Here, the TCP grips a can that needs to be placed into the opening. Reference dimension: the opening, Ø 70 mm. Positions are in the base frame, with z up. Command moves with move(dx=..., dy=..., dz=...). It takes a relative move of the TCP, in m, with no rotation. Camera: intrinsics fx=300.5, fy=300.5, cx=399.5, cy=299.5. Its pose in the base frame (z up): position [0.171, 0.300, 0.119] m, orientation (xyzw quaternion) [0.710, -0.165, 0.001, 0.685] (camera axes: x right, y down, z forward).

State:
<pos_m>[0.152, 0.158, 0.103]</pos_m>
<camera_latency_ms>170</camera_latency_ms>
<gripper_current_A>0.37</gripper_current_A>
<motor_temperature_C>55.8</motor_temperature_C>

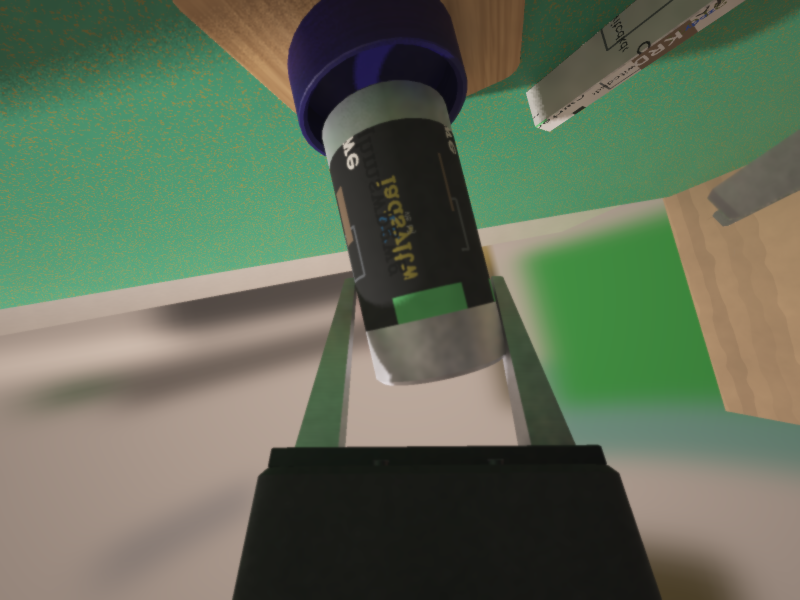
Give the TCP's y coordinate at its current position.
0.158
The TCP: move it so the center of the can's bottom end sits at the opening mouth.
move(dx=0.002, dy=0.004, dz=-0.002)
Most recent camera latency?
170 ms
